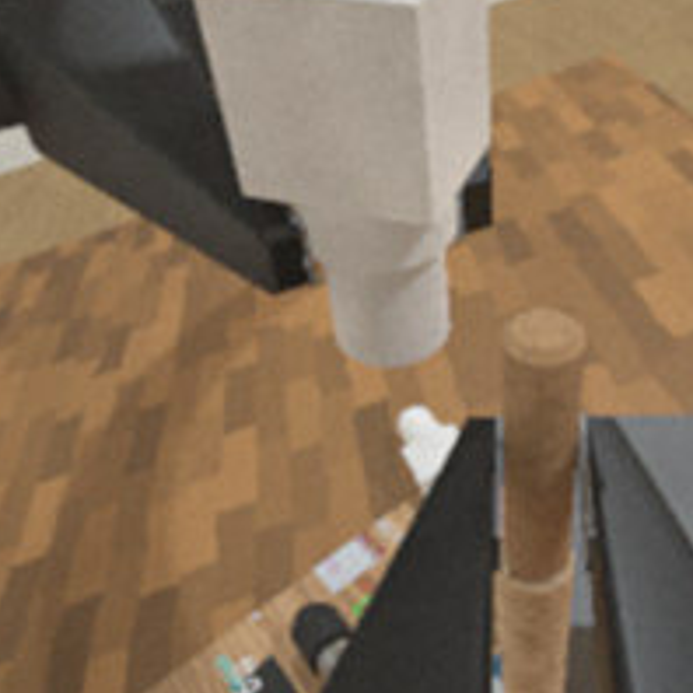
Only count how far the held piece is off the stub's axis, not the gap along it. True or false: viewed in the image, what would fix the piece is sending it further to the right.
True

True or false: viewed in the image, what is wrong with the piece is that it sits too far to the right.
False
